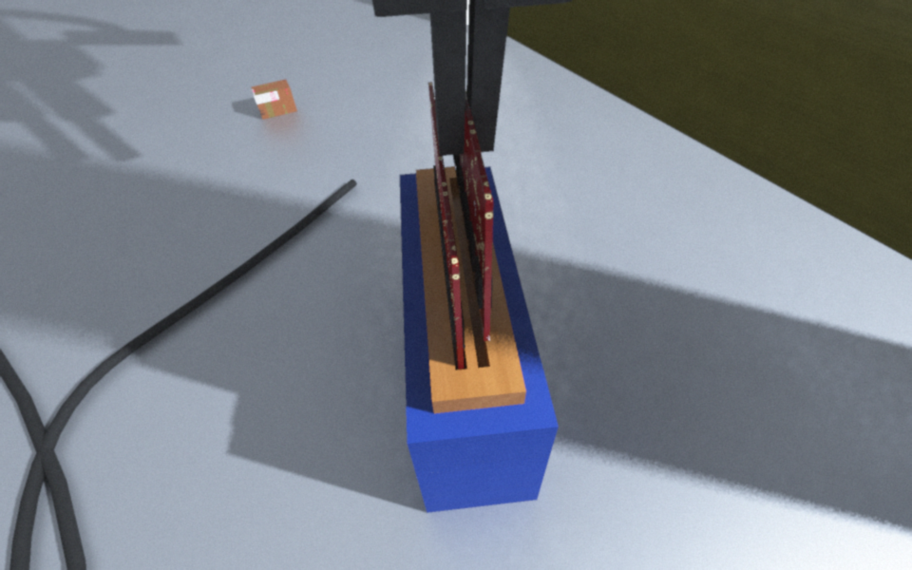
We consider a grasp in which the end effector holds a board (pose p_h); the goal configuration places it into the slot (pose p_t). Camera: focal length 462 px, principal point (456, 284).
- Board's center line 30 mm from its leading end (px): (465, 155)
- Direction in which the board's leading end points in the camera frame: [0.04, 0.66, 0.75]
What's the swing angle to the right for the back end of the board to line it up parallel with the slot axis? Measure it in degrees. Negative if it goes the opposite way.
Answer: 0
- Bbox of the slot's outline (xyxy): [449, 177, 490, 366]
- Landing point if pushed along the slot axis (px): (468, 253)
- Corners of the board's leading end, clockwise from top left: (453, 158), (457, 158), (488, 333), (482, 334)
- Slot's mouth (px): (465, 254)
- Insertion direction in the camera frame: [0.04, 0.66, 0.75]
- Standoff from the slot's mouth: 11.4 mm
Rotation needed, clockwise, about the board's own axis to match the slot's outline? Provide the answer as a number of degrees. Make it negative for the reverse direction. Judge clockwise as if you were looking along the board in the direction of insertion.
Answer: 0
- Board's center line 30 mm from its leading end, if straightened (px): (465, 155)
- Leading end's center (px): (467, 230)
